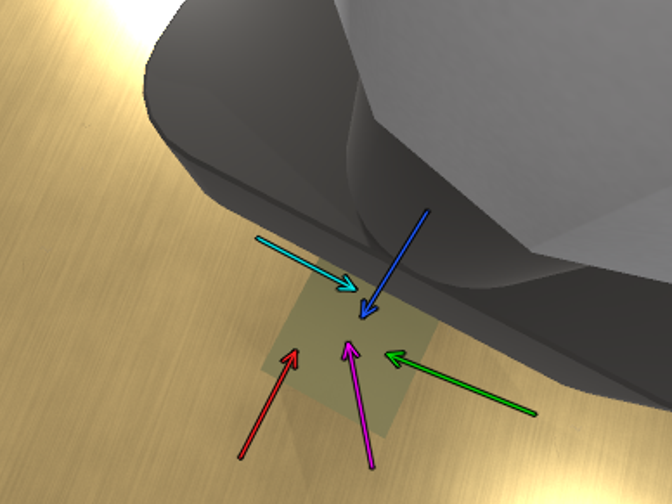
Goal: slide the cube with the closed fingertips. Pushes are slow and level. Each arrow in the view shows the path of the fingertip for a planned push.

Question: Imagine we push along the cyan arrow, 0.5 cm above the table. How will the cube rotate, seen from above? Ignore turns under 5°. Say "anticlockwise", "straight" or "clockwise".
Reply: clockwise

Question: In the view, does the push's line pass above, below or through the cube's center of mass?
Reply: Above it
